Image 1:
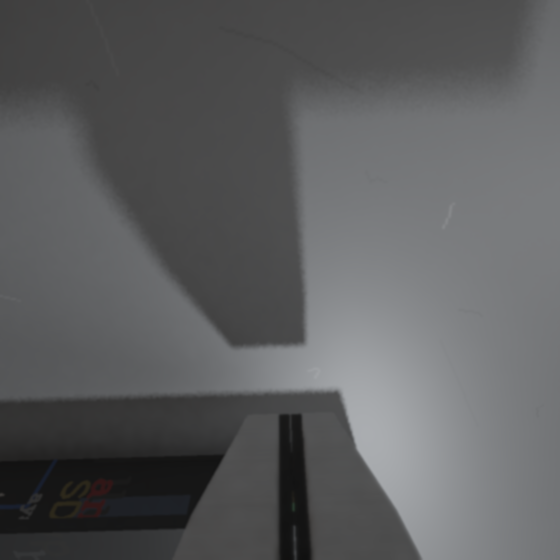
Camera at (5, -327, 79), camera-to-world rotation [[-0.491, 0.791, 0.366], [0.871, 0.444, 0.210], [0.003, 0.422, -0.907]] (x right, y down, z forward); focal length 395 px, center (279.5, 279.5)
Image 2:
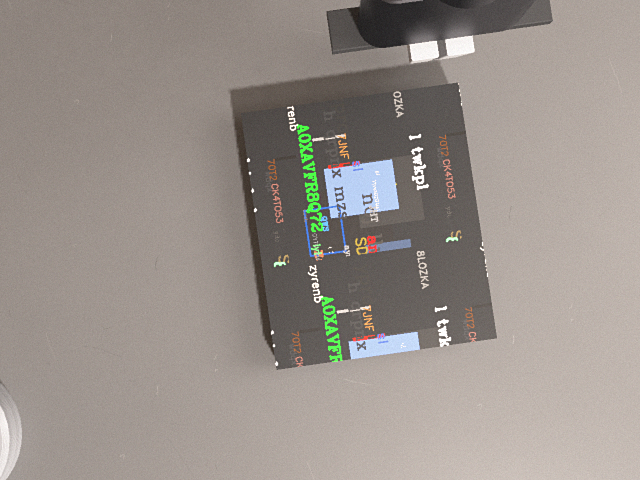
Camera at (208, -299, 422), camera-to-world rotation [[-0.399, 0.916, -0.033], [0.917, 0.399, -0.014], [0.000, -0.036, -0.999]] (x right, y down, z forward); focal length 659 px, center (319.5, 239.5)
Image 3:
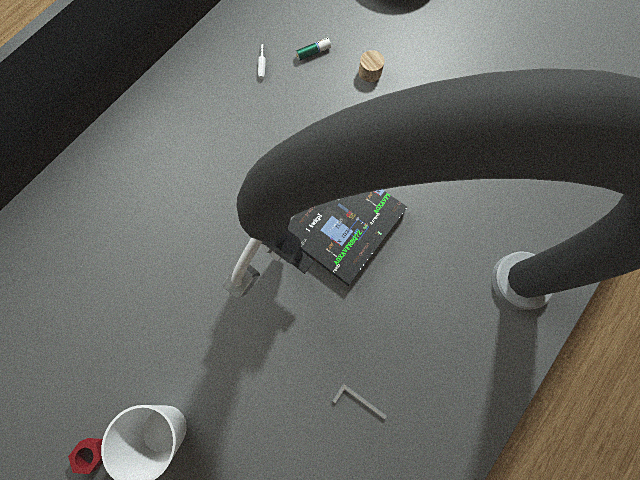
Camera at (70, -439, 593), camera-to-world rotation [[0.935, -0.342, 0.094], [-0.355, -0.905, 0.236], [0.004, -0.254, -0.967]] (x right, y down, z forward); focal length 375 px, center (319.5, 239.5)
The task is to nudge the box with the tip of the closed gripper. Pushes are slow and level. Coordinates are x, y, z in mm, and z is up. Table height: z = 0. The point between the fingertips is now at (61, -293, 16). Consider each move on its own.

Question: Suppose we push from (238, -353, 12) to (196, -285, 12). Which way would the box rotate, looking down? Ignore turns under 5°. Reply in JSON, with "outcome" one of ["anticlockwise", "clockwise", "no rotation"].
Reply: {"outcome": "anticlockwise"}

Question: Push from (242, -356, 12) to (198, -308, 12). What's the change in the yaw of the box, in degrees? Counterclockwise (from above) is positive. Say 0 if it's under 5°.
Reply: 0

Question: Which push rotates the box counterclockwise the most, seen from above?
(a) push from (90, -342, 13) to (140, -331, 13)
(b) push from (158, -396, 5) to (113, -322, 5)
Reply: (a)

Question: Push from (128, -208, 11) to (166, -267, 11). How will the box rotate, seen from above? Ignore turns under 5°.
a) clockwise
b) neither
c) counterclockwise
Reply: b

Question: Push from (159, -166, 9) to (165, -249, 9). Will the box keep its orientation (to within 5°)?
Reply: Yes.

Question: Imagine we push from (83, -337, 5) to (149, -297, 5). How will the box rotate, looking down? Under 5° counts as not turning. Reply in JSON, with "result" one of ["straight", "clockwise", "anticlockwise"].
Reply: {"result": "straight"}

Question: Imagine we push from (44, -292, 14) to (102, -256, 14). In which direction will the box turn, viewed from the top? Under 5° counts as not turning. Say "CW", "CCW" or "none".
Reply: CW

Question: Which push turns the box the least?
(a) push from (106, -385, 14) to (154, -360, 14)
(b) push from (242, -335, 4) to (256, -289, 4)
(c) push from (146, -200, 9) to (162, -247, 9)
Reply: (c)

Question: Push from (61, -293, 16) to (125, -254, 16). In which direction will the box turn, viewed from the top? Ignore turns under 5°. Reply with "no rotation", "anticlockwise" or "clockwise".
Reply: clockwise

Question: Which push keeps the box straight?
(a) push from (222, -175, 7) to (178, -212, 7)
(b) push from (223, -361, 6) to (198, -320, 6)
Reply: (b)
